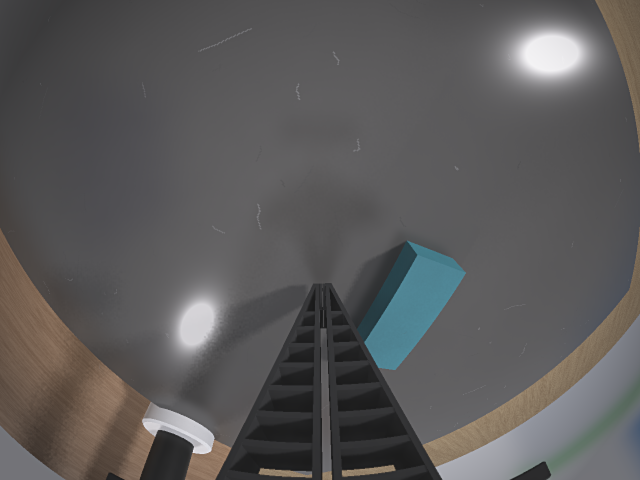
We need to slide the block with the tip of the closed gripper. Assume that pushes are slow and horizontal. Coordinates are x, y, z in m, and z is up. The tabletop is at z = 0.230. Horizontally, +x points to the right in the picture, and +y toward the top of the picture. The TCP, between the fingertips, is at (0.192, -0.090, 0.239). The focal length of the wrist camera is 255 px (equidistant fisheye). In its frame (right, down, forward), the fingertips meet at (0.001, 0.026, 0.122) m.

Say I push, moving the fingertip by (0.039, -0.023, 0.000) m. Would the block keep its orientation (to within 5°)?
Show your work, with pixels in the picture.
The push goes from (322, 292) to (392, 325).
In the picture, it goes mostly right.
The center of mass is at (402, 314).
The push's line passes below the center of mass.
Pushing right, below the center of mass, turns it counterclockwise.
Answer: No
